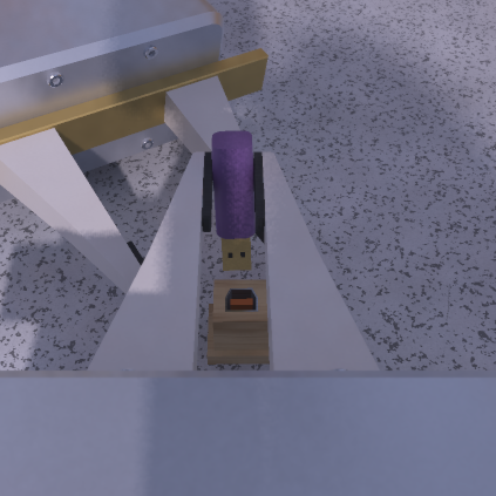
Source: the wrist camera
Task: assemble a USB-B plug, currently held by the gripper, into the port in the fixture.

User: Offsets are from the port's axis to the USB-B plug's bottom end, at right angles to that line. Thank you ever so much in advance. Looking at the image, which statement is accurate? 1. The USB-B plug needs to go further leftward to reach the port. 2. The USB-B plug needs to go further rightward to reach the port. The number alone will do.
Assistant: 2

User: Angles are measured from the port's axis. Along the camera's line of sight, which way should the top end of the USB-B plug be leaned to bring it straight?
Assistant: Toward the camera

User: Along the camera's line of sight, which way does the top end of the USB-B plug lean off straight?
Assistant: Away from the camera

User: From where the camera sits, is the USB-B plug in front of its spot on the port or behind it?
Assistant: behind

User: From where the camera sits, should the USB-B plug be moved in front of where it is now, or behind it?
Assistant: in front

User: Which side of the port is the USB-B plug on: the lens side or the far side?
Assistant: the far side
